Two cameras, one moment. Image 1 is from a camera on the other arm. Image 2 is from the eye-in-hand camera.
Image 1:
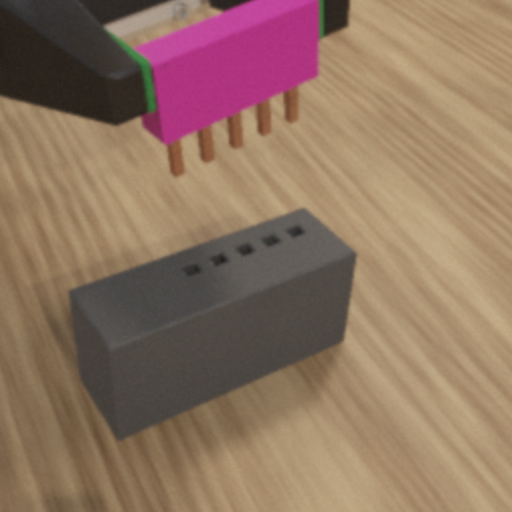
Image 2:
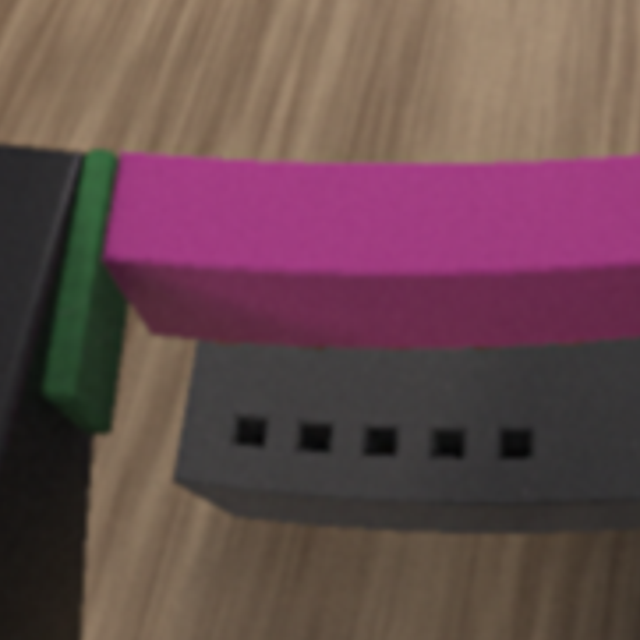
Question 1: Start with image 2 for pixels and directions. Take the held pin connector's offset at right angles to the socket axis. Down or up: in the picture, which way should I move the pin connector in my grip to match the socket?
down
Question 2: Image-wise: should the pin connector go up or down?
Down
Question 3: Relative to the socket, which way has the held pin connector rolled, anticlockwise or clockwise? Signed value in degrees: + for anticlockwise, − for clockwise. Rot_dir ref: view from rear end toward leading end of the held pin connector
4
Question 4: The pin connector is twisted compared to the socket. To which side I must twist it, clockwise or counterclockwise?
Clockwise
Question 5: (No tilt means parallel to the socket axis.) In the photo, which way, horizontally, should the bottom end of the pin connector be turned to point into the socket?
Right
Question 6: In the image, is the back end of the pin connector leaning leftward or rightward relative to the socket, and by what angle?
Rightward, 6°
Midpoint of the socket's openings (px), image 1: (244, 248)
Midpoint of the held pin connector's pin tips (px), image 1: (236, 145)
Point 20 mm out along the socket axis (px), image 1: (247, 184)
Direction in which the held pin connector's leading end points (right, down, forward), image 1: [0.07, 0.73, 0.68]
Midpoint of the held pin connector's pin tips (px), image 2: (399, 339)
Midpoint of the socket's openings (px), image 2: (381, 441)
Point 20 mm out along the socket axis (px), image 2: (357, 405)
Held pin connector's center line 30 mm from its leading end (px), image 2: (399, 217)
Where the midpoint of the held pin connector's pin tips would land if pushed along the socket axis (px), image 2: (431, 416)
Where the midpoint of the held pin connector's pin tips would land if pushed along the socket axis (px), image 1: (232, 263)
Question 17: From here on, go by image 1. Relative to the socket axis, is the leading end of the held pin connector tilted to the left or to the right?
Right
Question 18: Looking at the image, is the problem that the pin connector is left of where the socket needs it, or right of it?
It's left of it.
